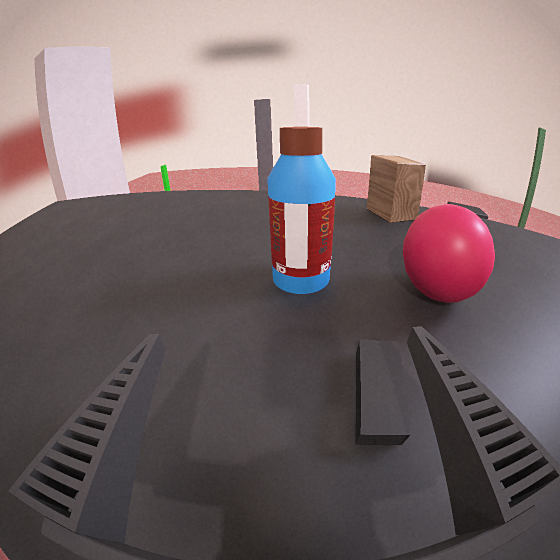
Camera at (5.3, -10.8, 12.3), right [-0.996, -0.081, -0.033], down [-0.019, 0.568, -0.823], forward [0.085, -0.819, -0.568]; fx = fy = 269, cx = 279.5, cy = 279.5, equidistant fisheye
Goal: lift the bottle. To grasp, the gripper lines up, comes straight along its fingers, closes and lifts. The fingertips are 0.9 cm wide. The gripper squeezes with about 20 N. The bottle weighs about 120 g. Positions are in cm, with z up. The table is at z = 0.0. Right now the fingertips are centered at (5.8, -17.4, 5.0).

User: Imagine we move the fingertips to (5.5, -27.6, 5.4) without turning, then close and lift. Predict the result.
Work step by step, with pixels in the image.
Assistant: Open fingertips: (228, 225) and (368, 222)
Their height above the table: 5.4 cm
Way in: clear.
The fingers overlap it by 0.8 cm from their tips.
They meet a corner or a slope.
That's too steep for friction to hold.
Answer: It slips out as the fingers close.

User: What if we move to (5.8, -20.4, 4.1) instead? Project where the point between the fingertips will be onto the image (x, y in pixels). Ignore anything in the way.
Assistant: (292, 308)

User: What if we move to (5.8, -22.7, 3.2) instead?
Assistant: (292, 293)

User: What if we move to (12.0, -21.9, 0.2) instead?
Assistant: (195, 335)
